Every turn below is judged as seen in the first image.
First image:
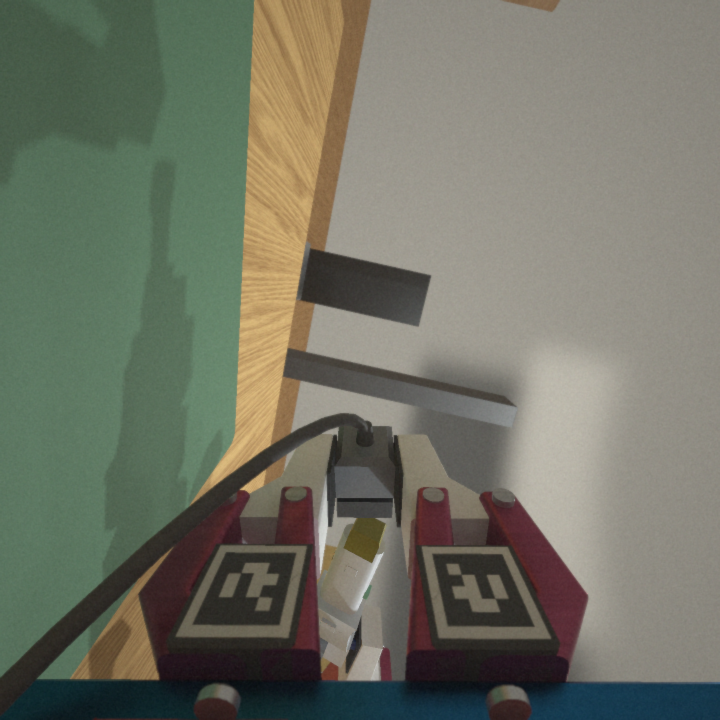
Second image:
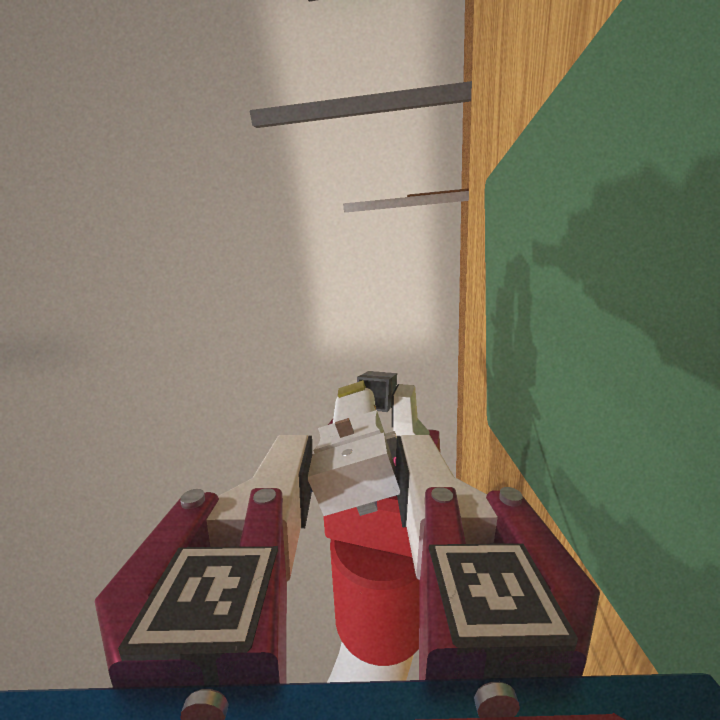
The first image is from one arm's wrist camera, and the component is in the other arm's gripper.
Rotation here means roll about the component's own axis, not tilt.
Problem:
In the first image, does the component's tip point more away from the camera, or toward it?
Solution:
Toward
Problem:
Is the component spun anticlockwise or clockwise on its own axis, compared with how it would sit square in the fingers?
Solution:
Clockwise
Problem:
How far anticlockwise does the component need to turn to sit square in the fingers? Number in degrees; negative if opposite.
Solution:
19
